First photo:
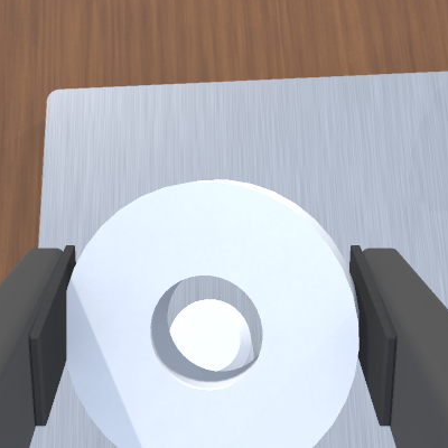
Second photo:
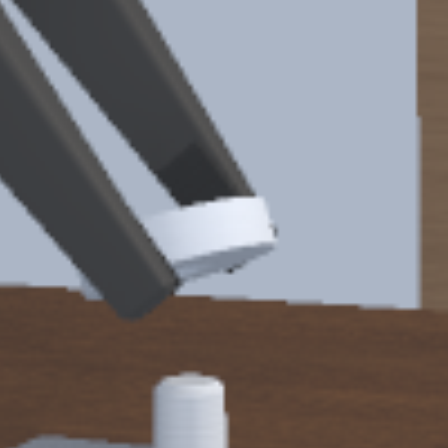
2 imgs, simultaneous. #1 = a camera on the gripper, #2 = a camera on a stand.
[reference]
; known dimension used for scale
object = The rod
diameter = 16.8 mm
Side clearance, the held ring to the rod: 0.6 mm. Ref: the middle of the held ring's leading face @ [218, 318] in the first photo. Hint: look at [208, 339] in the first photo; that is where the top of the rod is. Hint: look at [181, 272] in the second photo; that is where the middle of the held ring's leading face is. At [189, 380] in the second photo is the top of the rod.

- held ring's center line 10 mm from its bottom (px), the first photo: [207, 330]
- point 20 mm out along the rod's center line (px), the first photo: [200, 324]
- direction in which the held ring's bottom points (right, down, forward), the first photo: [0.18, 0.01, 0.98]
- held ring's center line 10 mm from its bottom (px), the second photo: [170, 232]
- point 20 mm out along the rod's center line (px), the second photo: [188, 297]
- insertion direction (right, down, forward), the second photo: [0.01, 1.00, 0.03]
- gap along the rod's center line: 26 mm
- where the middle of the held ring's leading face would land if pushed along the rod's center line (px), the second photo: [182, 383]
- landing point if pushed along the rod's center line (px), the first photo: [227, 339]
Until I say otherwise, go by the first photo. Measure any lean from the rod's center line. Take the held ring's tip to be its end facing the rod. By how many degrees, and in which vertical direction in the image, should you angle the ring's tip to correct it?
20° down
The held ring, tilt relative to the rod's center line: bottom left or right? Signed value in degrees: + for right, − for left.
7
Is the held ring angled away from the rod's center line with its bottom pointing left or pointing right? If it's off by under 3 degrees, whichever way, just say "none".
right
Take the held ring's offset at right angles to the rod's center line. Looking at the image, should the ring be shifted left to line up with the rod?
Yes
